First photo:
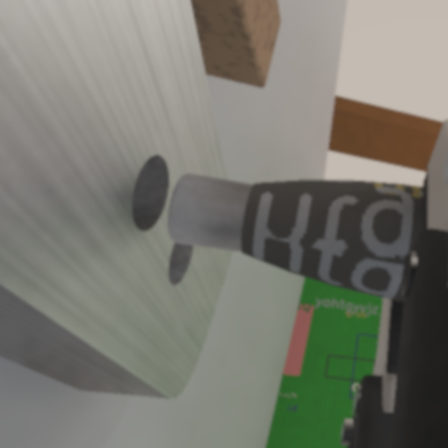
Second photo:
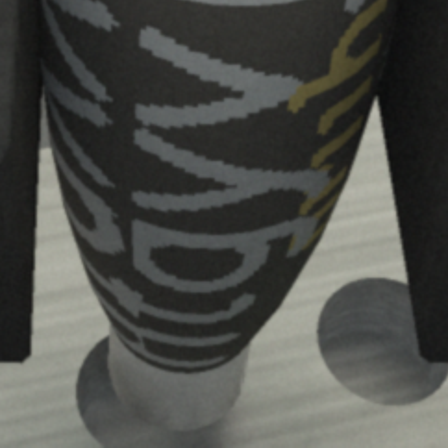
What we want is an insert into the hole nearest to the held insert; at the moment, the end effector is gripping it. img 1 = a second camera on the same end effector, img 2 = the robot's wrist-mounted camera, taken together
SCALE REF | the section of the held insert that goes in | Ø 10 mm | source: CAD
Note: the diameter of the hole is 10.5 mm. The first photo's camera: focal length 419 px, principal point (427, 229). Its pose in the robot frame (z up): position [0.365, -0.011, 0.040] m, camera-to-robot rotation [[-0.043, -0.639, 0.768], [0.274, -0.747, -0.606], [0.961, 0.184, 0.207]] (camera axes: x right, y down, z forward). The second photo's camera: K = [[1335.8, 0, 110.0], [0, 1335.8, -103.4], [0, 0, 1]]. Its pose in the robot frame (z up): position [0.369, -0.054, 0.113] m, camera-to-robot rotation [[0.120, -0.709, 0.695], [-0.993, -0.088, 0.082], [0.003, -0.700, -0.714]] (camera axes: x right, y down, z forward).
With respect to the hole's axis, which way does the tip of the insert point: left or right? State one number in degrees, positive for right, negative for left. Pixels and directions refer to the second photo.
-1

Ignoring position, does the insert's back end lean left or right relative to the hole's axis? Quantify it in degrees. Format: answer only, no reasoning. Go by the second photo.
1 deg right

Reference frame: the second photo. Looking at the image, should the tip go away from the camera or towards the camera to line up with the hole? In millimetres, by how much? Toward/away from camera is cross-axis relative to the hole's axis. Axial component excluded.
1 mm towards

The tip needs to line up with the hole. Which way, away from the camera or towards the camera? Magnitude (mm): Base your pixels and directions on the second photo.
1 mm towards

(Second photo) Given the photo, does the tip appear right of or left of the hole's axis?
right

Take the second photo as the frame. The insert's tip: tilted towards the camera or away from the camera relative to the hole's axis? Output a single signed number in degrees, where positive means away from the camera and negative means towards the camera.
-3

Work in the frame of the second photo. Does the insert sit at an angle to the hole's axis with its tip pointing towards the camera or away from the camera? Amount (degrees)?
3 deg towards
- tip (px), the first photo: (180, 207)
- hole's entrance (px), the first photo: (152, 193)
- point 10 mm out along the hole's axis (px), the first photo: (230, 207)
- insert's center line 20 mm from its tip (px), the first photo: (325, 230)
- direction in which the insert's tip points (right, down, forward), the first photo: [-0.96, -0.16, -0.25]
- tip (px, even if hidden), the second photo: (176, 367)
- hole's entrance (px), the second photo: (145, 390)
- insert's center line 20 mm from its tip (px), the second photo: (192, 211)
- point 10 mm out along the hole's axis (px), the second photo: (148, 328)
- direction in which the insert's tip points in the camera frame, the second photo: [-0.02, 0.73, 0.68]
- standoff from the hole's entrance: 3 mm
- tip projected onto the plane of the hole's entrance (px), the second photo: (174, 386)
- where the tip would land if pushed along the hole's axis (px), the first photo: (155, 203)

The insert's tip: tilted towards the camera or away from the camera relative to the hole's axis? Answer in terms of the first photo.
towards

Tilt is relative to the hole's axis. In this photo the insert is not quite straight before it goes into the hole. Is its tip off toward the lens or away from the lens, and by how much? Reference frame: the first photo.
Toward the lens, 2°
